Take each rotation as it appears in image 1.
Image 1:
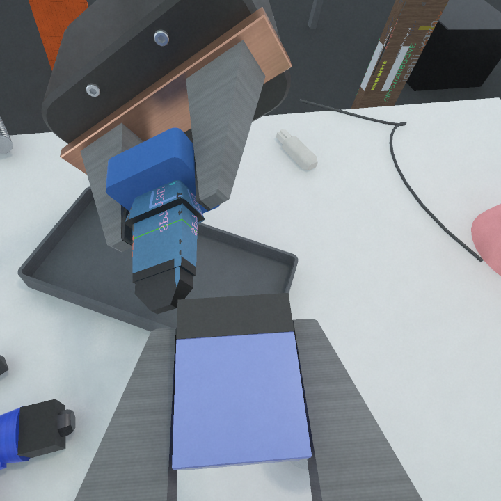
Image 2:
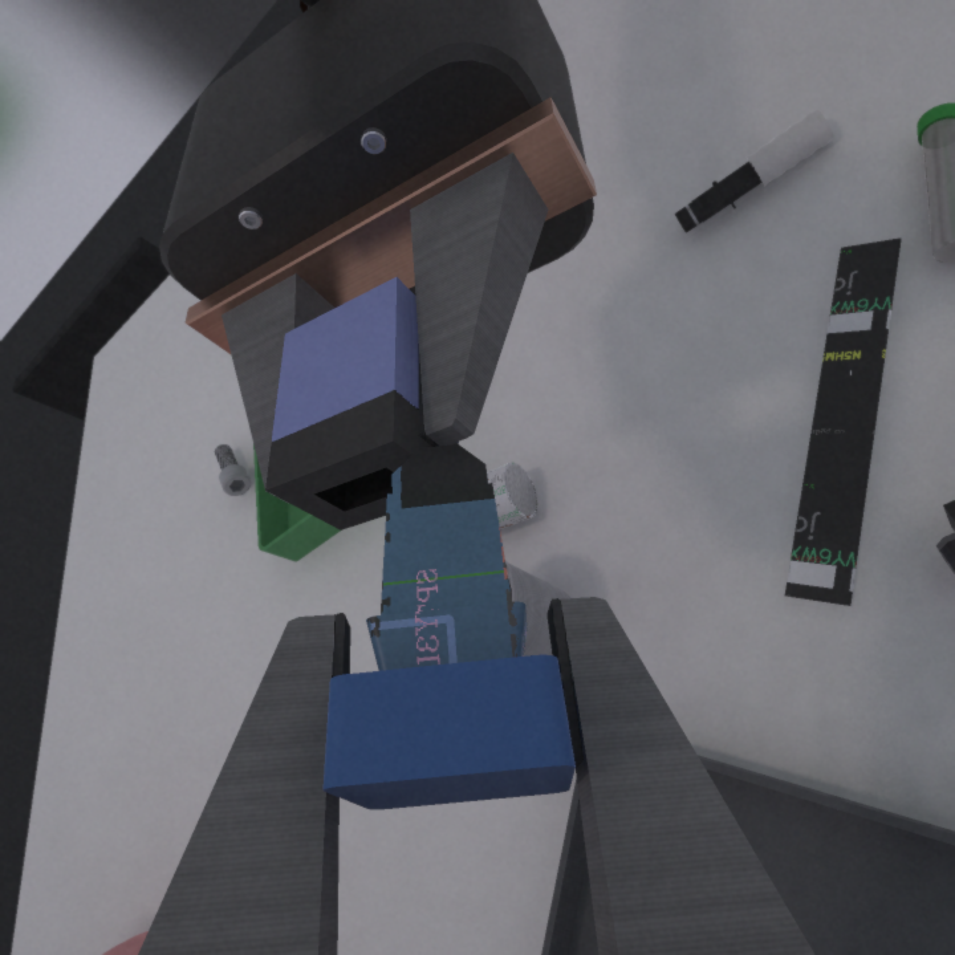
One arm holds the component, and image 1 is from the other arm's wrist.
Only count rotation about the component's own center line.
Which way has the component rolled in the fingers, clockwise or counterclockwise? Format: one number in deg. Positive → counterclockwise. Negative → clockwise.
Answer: -5.8
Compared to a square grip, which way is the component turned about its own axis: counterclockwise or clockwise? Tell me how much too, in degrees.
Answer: Clockwise, 5.8°
